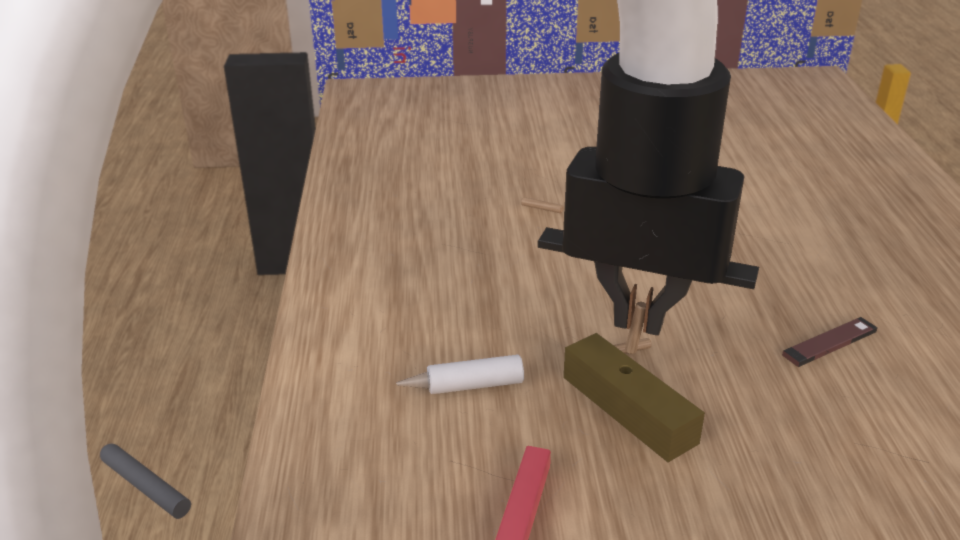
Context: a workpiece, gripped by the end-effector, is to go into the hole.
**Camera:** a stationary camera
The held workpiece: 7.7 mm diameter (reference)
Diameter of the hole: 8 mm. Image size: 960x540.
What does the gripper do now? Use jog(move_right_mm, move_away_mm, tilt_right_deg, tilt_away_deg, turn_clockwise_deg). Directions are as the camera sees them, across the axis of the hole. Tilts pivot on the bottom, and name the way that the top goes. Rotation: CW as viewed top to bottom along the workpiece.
jog(-1.6, -6.9, -6, 1, 0)
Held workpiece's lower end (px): (630, 351)
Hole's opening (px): (625, 369)
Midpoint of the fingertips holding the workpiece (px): (638, 325)
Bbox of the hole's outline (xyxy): [619, 365, 632, 373]
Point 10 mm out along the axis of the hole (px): (627, 357)
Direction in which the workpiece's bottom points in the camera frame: [-0.10, 0.81, 0.58]
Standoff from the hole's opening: 10.3 mm
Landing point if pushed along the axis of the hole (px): (629, 363)
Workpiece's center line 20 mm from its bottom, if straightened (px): (633, 326)
